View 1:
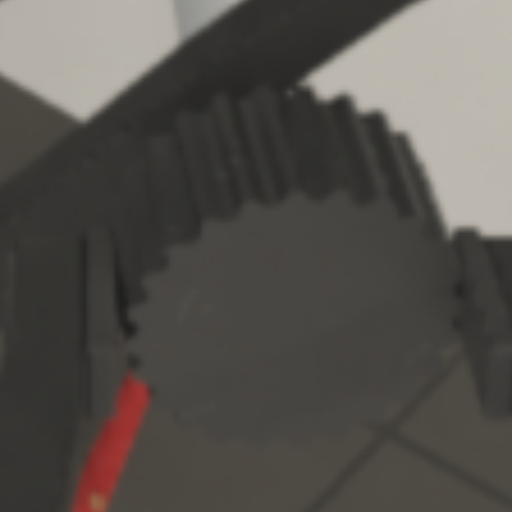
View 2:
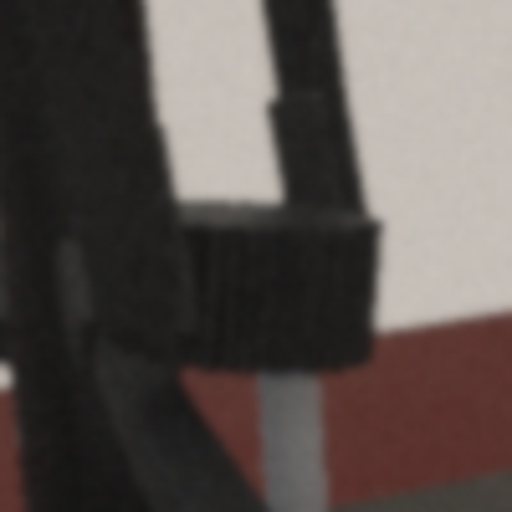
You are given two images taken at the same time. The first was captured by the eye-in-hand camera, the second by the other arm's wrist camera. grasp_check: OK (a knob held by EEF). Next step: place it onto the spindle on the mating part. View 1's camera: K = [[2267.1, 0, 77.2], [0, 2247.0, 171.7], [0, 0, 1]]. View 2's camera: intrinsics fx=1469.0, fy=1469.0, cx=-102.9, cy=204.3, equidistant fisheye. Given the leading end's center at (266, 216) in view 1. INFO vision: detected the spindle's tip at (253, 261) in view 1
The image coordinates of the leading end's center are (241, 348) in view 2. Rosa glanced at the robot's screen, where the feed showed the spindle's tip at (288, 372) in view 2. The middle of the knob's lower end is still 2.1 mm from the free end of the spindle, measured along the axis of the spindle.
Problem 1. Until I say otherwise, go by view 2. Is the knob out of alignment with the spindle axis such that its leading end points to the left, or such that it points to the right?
left

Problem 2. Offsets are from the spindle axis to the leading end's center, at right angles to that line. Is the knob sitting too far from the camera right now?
Yes

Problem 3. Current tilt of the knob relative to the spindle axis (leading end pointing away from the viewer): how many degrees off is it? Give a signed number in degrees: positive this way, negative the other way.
0.8

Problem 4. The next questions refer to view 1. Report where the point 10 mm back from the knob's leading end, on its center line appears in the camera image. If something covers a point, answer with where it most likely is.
(288, 295)

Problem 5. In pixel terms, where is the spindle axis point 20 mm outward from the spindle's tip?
(281, 402)

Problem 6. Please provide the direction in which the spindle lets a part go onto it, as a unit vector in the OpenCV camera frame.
[-0.04, -0.51, 0.86]

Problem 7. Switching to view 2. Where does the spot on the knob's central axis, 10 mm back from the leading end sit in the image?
(247, 249)

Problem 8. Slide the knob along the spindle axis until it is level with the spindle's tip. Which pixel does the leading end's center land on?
(242, 368)

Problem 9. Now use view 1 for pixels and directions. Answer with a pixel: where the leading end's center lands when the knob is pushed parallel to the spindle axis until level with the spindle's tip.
(263, 203)
